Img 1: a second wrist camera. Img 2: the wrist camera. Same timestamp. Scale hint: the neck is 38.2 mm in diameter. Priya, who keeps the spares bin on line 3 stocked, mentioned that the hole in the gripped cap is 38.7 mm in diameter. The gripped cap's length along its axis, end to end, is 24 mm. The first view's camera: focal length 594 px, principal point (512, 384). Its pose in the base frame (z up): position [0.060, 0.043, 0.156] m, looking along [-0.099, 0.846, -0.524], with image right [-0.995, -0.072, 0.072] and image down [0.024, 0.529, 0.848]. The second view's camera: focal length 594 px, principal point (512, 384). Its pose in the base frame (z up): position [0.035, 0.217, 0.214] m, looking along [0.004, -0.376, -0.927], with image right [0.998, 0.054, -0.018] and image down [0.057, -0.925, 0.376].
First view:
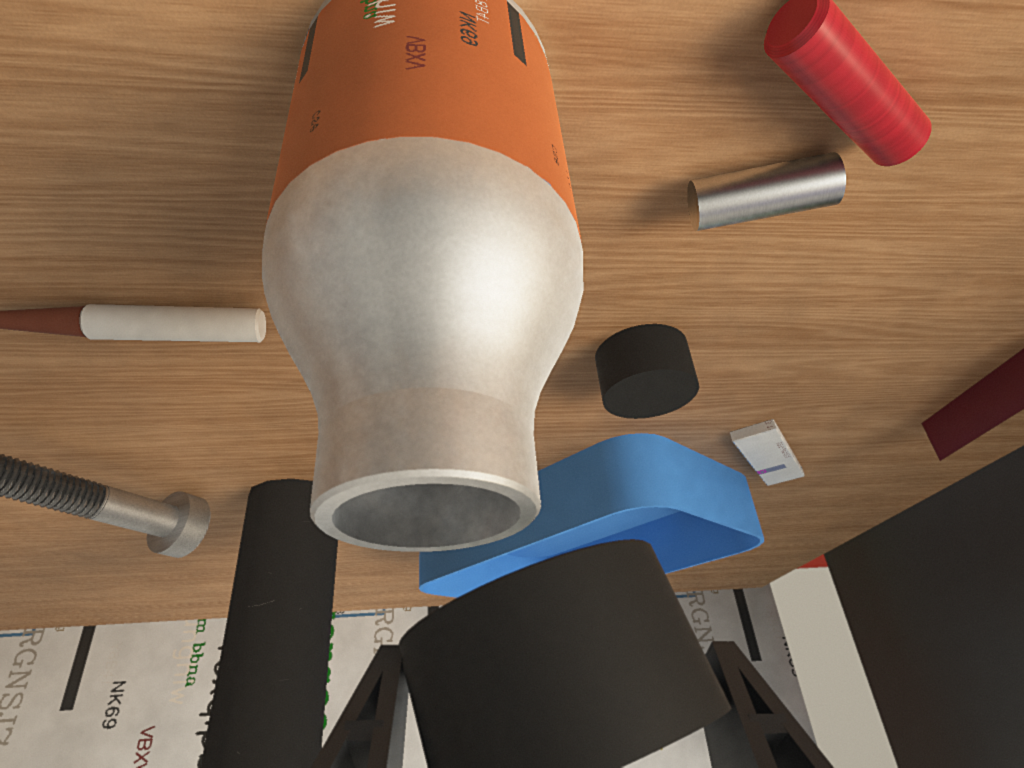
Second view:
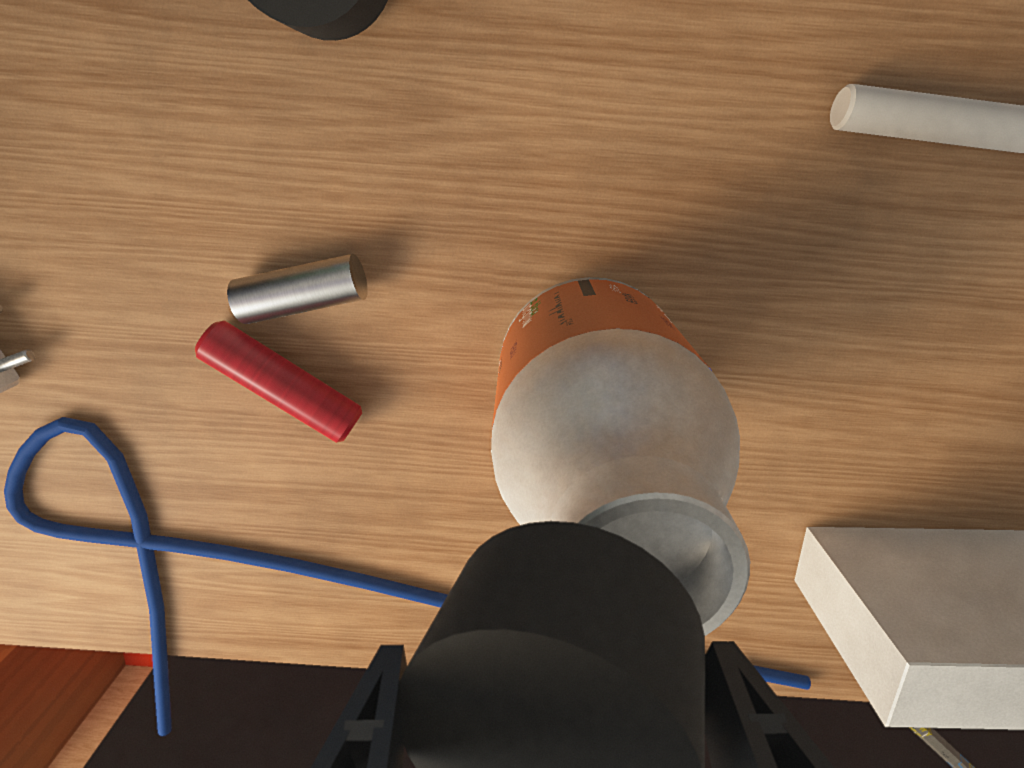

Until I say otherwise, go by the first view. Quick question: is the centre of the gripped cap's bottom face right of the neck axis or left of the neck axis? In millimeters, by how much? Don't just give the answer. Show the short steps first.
Leading end at (528, 598), neck at (428, 519)
Gap along the axis ≈ 13.6 mm
Pushed straight on, it lands at (521, 516)
Its miss has a component of 93.4 px right
Scale that way ≈ 5.89 px/mm
Offset = 93.4 / 5.89 = 15.9 mm
So: right, 15.9 mm

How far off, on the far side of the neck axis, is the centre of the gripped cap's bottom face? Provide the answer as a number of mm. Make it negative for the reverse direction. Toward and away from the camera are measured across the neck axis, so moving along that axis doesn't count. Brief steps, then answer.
The first view: leading end at (528, 598), neck at (428, 519)
The second view: leading end at (574, 626), neck at (650, 580)
Let g be the gap along the axis, d the offset away from the first view's camera, and s the offset to the right in the first view
s ≈ 15.9 mm
In the first view it looks 12.8 mm out along the axis: 0.94 g + 0.33 d - 0.03 s = 12.8
In the second view it looks 4.4 mm out along the axis: 0.66 g - 0.71 d - 0.24 s = 4.4
Solving: g = 13.7 mm, d = 1.2 mm
So: 1.2

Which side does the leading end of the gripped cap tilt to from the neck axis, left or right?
left

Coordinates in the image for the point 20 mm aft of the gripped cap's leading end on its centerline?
(578, 735)

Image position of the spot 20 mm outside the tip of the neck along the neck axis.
(428, 648)

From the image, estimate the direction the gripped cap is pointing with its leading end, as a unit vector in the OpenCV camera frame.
[-0.34, -0.80, 0.49]

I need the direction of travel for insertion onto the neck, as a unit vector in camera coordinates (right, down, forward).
[-0.07, -0.85, 0.52]

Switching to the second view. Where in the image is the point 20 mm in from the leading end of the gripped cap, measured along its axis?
(545, 729)

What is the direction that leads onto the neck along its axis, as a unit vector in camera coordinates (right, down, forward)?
[0.02, -0.38, 0.93]

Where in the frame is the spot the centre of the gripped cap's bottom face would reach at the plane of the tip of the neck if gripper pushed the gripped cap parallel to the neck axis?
(568, 573)
